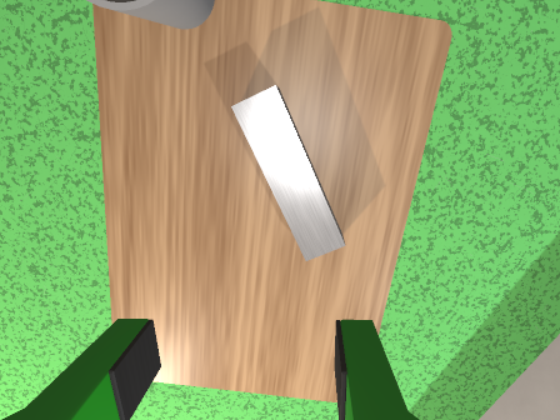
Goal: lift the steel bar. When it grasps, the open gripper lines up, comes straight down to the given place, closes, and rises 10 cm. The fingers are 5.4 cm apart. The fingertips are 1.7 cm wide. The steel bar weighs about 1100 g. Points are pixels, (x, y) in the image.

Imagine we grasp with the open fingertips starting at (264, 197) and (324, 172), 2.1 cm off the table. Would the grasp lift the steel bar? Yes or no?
Yes
